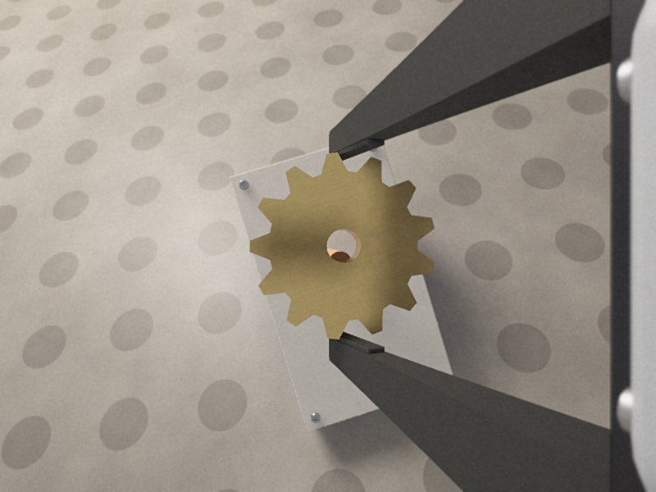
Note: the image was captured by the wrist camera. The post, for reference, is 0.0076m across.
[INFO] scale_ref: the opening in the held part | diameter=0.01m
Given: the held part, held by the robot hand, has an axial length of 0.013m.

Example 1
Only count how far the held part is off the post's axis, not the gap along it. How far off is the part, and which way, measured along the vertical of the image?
5 mm toward the top
